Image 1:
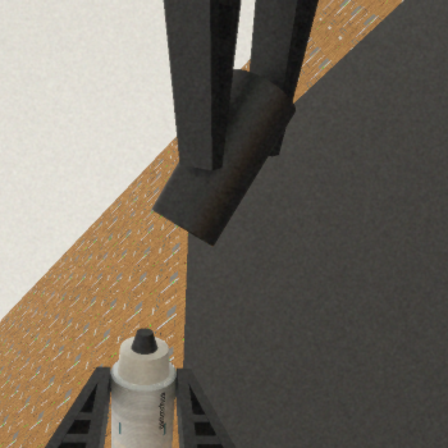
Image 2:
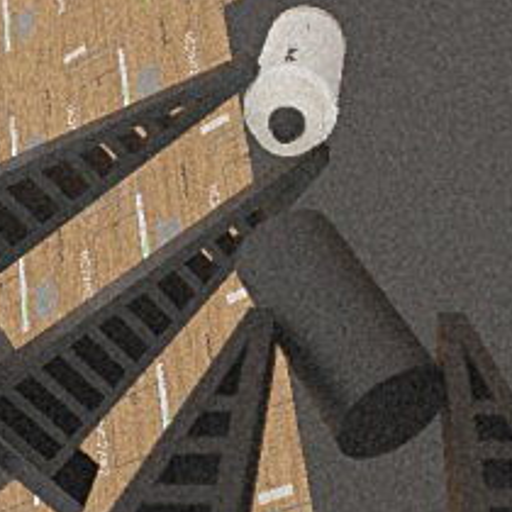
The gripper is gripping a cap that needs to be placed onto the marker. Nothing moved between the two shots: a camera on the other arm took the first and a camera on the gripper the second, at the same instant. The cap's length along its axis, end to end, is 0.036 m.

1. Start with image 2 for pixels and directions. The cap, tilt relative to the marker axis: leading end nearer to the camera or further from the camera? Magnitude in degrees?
Nearer, 9°

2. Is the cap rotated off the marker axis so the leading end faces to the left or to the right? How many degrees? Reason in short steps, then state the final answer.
Leading end at x=285, y=250
30 mm back along its center line: x=374, y=384
If it were straight, that would be at x=265, y=360
The difference has a component of 114.6 px to the right
At about 7.4 px/mm, that's 114.6 / 7.4 = 15.5 mm
Its tail end leans asin(15.5 / 30) = 31° that way, so its leading end points to the left
Answer: Left, 31°

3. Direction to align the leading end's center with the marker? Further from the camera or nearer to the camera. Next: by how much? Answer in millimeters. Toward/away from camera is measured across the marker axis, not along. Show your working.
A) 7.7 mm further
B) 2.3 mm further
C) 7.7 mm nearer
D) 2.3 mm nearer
Image 2: leading end at x=285, y=250, marker at x=284, y=133
Image 1: leading end at x=182, y=228, marker at x=144, y=331
Let g be the gap along the axis, d the offset away from image 2's camera, and s the offset to the right in image 2
s ≈ 4.3 mm
In image 2 it looks 18.3 mm out along the axis: 0.37 g + 0.93 d - 0.03 s = 18.3
In image 1 it looks 24.9 mm out along the axis: 0.87 g - 0.37 d + 0.31 s = 24.9
Solving: g = 30.4 mm, d = 7.7 mm
Answer: C

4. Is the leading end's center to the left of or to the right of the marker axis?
Right
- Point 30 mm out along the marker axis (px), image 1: x=147, y=224
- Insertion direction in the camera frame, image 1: [-0.04, 0.90, 0.44]
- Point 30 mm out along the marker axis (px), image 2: x=267, y=202
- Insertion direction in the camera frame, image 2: [-0.04, -0.40, 0.92]
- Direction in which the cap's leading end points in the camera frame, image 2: [-0.50, -0.56, 0.66]
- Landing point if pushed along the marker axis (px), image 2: x=299, y=174
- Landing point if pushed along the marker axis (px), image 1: x=175, y=338
